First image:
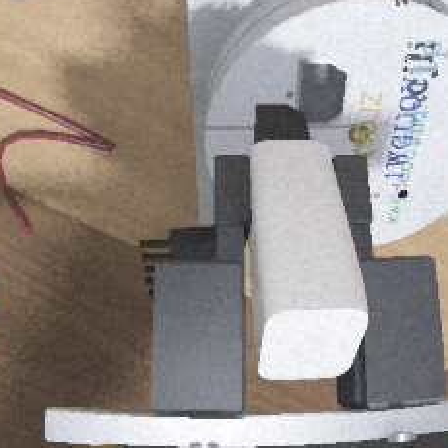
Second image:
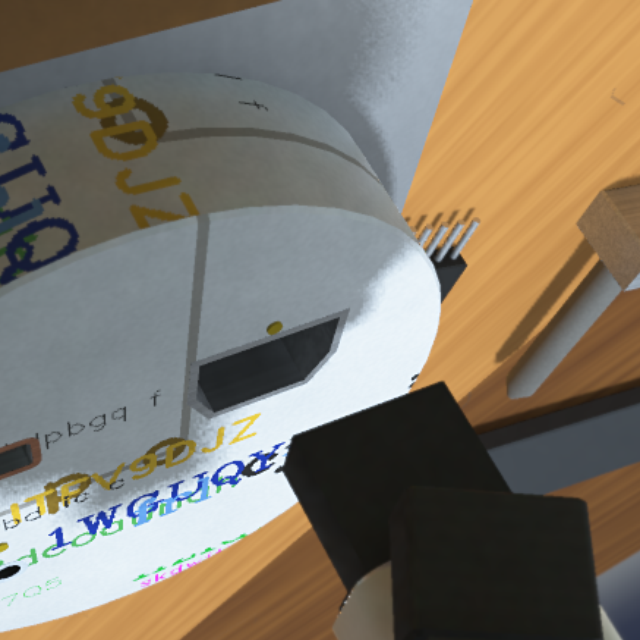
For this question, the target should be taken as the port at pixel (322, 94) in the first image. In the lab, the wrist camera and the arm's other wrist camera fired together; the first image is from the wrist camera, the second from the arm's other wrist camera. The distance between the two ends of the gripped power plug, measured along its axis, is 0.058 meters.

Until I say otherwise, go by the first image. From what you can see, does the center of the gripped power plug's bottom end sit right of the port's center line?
no

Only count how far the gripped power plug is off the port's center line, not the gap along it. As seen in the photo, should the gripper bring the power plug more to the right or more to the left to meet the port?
It should bring it more to the right.

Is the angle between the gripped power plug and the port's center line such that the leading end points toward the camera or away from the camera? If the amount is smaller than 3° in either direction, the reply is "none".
none

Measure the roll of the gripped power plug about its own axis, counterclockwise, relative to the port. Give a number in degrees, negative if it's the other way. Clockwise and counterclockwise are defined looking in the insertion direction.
-1

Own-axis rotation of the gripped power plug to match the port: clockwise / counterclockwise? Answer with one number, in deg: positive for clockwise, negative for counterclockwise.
-1
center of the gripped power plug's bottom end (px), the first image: [278, 135]
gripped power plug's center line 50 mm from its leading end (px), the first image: [305, 306]
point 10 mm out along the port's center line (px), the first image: [329, 114]
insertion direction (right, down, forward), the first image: [0.02, -0.64, 0.77]
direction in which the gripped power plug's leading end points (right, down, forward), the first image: [0.02, -0.64, 0.77]
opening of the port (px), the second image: [265, 369]
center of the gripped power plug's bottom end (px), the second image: [356, 435]
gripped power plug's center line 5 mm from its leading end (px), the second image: [378, 473]
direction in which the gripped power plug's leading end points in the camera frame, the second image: [-0.44, -0.85, 0.30]
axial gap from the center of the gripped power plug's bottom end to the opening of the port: 19 mm
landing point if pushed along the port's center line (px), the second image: [279, 300]
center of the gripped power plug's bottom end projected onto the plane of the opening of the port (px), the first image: [270, 94]

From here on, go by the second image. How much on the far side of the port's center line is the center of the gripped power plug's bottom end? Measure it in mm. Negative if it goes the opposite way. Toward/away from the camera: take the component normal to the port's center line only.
-13

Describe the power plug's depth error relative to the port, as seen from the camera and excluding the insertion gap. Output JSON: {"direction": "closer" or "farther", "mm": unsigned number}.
{"direction": "closer", "mm": 13}
